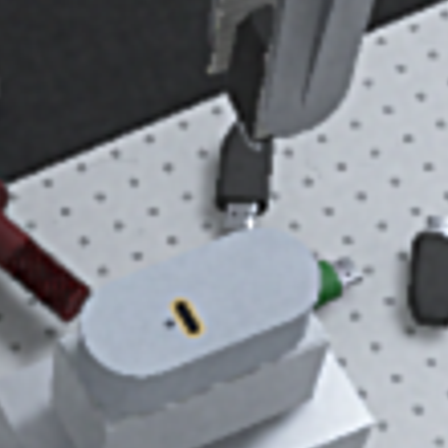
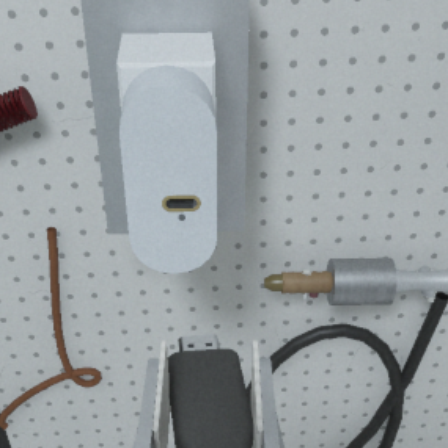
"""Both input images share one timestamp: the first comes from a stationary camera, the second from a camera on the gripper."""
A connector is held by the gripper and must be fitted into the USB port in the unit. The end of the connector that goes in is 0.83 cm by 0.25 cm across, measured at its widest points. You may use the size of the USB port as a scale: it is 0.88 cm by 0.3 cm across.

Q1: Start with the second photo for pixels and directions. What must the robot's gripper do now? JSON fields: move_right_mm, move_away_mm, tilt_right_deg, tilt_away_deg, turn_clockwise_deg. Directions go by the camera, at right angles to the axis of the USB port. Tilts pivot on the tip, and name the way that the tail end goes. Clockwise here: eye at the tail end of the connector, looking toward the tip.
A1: {"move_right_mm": -3.0, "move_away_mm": 3.8, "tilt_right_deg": -5, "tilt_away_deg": -4, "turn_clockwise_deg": -2}
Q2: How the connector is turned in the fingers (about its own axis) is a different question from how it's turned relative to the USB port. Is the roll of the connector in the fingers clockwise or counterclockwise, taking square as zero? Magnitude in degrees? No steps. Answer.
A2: clockwise, 2°
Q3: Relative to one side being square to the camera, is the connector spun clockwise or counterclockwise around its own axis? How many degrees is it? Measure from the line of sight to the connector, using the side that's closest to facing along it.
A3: clockwise, 8°
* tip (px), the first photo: x=249, y=131
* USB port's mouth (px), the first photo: x=187, y=317
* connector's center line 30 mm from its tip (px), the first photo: x=269, y=38
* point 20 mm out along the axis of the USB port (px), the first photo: x=197, y=265
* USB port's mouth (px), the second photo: x=181, y=203
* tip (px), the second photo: x=197, y=338
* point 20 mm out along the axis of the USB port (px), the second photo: x=181, y=240
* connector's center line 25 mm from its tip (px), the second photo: x=213, y=430
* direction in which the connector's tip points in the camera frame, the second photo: [-0.14, -0.68, 0.72]
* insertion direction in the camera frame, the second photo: [-0.05, -0.64, 0.77]
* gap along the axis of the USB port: 65 mm
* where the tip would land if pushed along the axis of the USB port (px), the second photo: x=192, y=190
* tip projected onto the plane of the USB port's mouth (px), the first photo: x=209, y=322
